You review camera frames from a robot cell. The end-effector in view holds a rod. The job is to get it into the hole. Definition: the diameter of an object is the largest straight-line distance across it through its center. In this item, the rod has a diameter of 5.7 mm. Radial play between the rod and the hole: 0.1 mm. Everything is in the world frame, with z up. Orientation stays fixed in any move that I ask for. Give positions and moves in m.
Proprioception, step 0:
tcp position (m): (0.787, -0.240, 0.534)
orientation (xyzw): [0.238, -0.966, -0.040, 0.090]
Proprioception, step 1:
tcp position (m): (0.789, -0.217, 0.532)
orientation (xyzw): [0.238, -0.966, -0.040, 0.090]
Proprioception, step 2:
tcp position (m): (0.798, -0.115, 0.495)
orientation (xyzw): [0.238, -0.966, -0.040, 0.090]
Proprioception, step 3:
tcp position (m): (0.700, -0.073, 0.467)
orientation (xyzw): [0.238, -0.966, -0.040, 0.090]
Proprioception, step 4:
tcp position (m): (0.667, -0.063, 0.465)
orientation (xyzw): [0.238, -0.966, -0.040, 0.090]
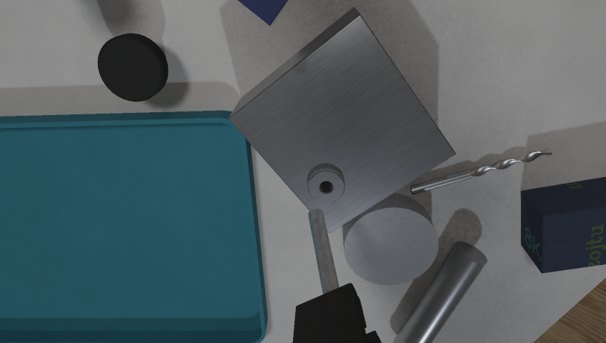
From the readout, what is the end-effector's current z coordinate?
0.465 m
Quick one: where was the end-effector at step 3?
(0.700, -0.073, 0.467)
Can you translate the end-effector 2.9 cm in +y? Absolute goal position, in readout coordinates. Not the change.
(0.667, -0.034, 0.465)
